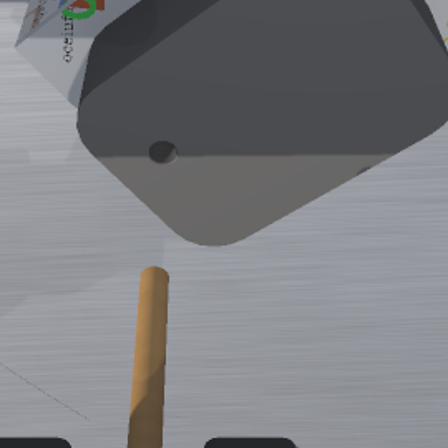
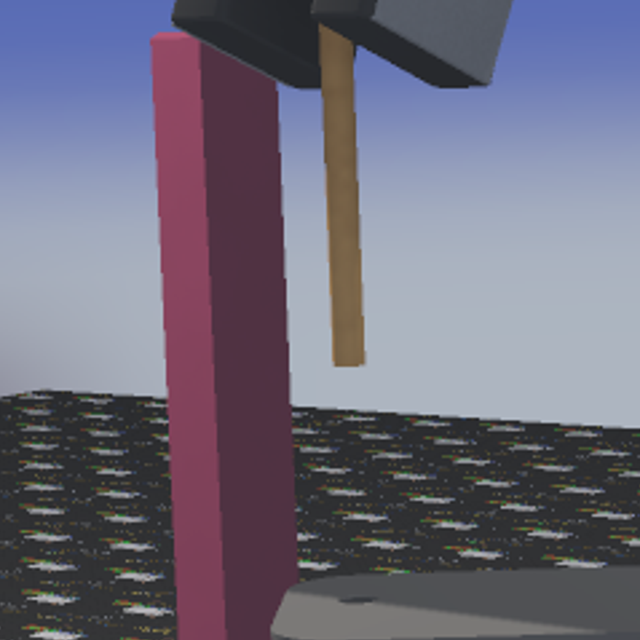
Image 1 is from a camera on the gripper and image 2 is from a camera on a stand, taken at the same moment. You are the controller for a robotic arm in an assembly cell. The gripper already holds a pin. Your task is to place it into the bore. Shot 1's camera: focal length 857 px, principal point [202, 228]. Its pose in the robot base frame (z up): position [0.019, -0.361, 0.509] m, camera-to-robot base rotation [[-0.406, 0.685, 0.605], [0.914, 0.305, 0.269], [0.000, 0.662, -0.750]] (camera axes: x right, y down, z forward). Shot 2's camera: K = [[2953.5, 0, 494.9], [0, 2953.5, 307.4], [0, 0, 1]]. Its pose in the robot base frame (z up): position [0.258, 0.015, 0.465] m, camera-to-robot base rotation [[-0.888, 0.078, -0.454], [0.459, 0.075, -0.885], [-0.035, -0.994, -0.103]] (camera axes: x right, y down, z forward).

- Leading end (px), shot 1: [154, 276]
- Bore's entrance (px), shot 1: [163, 153]
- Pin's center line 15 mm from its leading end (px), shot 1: [150, 356]
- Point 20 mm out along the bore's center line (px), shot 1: [158, 229]
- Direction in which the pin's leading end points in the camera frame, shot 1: [0.00, -0.66, 0.75]
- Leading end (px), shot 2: [349, 365]
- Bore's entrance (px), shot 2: [358, 599]
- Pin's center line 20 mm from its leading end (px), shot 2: [342, 210]
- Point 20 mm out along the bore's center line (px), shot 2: [352, 447]
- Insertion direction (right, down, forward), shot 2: [0.04, 0.99, 0.10]
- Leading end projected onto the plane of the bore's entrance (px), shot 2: [358, 599]
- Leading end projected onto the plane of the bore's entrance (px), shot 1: [162, 151]
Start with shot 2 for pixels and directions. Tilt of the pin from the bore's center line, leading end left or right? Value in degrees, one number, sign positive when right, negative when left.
0
